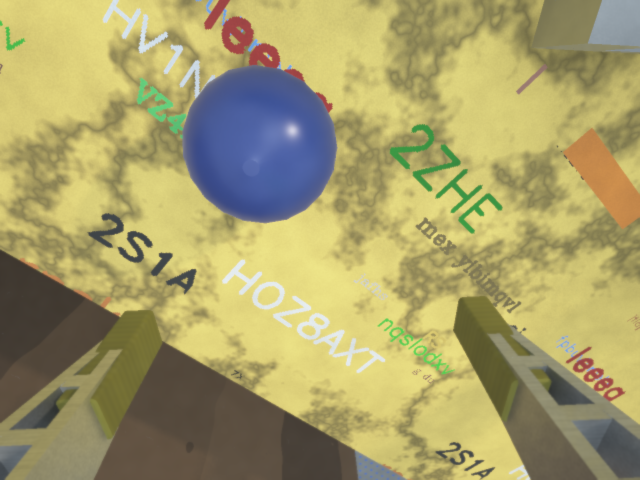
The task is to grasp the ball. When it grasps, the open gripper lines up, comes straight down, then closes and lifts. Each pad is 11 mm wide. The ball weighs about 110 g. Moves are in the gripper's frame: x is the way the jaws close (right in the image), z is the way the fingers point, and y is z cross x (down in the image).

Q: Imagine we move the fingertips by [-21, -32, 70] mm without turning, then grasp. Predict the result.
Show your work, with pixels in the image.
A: Open fingertips: [155, 172] and [362, 164]
Their height above the table: 44 mm
Way in: clear.
The fingers overlap it by 26 mm from their tips.
Width at the pads: 67 mm
Once gripped, the pads press on it about 15° from head-on.
Weight: about 110 g
Center of mass: [262, 148], 7 mm horizontally from the middle of where it's gripped
The pads can hold that.
Answer: It's held firmly, and lifts cleanly.

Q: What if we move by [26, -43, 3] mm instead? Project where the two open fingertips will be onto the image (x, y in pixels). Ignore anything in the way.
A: [219, 193] and [566, 180]

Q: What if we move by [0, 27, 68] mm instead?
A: [220, 280] and [399, 273]
